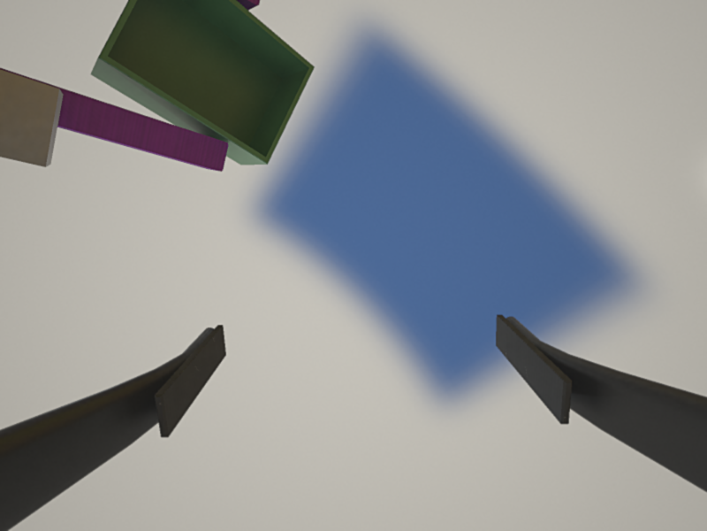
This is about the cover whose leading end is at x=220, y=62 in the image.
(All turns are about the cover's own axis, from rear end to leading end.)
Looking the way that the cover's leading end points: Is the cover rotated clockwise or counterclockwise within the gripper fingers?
counterclockwise
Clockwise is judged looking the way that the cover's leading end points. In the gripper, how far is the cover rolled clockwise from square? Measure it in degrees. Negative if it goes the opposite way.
-15
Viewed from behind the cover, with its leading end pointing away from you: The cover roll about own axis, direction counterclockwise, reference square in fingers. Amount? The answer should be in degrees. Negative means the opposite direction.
15
